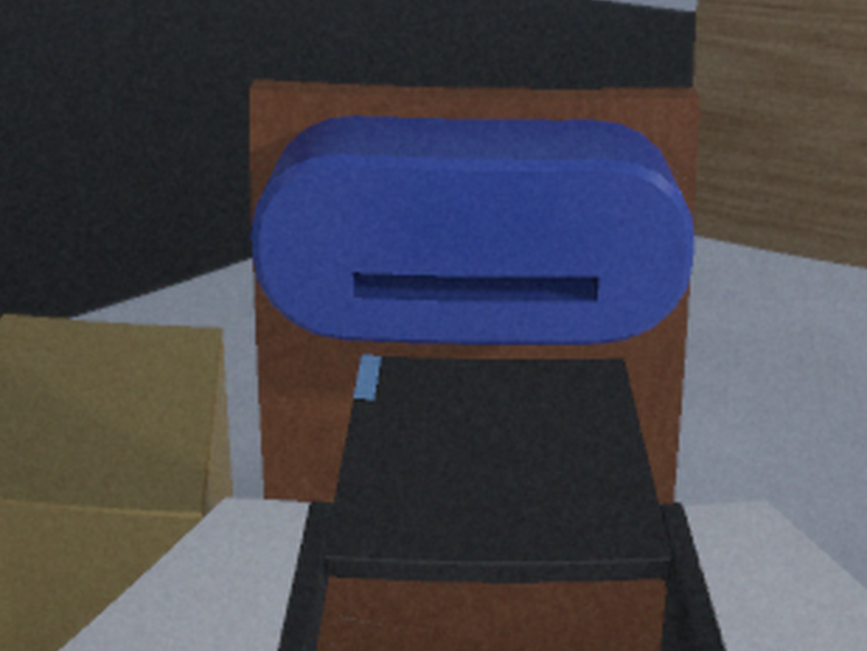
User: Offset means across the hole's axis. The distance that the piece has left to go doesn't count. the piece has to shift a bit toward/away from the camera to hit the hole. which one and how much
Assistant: toward, 2.2 mm
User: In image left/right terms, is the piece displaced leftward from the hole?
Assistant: No
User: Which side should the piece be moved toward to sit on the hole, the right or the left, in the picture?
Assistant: left
